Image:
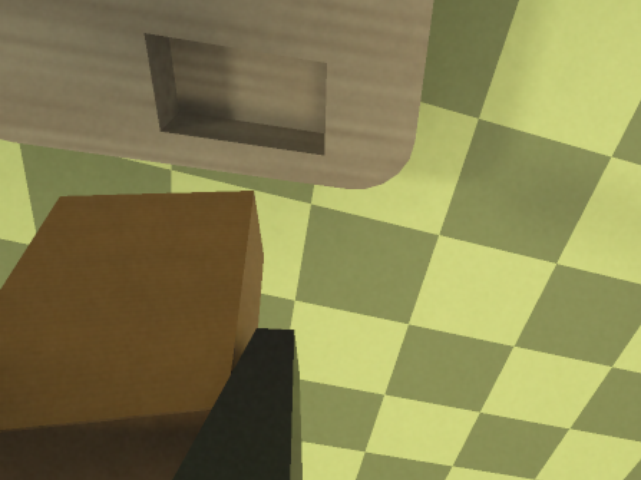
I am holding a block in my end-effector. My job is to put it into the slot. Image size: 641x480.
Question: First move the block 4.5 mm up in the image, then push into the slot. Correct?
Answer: Not yet. Swing the block's back end 11.5 degrees left, pivoting on its tip. Turn it 4.6 degrees clockwise, as seen from its back end. Then make that move, and push it straight in.

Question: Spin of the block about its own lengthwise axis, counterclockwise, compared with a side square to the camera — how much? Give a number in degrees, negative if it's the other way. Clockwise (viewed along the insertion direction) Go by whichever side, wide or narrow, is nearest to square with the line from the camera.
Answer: +24.7
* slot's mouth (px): (240, 98)
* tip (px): (170, 227)
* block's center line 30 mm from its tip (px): (96, 457)
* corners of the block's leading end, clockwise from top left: (60, 195), (254, 190), (264, 255), (87, 265)
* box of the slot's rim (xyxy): [143, 32, 327, 155]
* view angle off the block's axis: 35.3 degrees
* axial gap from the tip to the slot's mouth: 26.9 mm
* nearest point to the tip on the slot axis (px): (167, 192)
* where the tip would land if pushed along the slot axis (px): (239, 128)
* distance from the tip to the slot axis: 4.7 mm
